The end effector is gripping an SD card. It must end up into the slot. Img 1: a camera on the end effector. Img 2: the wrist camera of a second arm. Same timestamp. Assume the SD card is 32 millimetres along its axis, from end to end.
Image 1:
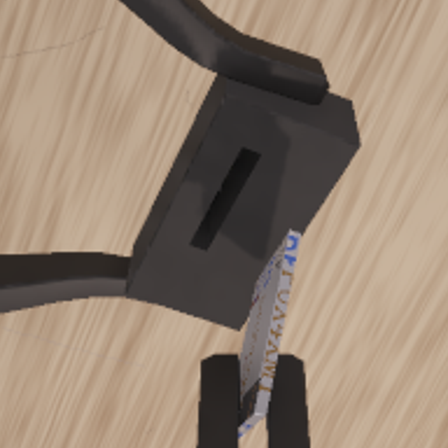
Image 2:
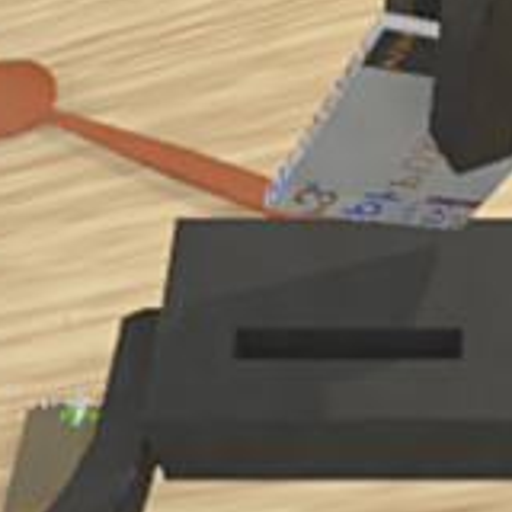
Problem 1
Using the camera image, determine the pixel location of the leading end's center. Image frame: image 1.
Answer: [277, 258]
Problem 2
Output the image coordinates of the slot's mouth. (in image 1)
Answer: [223, 201]
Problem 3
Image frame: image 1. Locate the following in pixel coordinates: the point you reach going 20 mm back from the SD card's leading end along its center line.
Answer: [256, 361]
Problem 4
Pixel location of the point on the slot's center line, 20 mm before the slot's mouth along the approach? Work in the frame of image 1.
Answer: [220, 275]
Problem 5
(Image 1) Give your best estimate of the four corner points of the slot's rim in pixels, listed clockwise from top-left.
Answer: [242, 146], [261, 154], [206, 251], [188, 244]
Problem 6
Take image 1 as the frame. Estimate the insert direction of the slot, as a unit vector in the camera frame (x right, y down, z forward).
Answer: [0.05, -0.58, 0.81]
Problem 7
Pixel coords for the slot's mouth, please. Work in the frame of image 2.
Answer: [347, 344]
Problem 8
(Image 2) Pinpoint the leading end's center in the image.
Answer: [364, 212]
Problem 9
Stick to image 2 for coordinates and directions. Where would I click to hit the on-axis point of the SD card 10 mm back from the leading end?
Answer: [401, 166]
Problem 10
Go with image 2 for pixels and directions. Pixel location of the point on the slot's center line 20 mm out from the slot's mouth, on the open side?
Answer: [341, 244]
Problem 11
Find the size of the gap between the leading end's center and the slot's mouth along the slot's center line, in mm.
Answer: 8.3
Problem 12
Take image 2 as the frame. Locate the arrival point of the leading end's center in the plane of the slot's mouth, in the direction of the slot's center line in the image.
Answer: [366, 253]
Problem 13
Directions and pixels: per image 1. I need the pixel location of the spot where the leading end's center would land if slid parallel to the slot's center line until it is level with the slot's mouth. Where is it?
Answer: [276, 228]
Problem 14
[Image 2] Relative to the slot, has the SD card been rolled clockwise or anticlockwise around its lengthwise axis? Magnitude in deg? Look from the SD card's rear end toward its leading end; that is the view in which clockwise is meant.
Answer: 9° anticlockwise
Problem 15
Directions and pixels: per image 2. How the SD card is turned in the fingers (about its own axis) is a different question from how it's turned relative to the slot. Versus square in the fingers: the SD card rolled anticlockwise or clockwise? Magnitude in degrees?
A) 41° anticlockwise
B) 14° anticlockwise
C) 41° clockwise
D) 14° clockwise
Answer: D
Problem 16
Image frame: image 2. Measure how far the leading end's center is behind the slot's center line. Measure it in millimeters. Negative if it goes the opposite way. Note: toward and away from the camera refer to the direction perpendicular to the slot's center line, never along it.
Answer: 11.8
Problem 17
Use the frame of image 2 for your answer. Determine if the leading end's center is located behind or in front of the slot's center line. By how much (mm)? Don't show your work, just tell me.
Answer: 11.8 mm behind
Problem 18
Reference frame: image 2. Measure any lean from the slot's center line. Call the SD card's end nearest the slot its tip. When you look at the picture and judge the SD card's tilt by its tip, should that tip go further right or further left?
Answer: The tip should go further right.
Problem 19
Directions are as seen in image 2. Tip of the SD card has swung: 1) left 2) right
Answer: 1
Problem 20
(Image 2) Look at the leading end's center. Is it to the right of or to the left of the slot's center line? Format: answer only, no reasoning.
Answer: right
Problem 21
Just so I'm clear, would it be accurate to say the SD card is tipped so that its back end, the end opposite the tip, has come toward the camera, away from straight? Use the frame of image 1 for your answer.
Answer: No
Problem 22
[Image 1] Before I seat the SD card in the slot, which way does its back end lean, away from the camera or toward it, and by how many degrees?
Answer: Away from the camera, by 22 degrees.
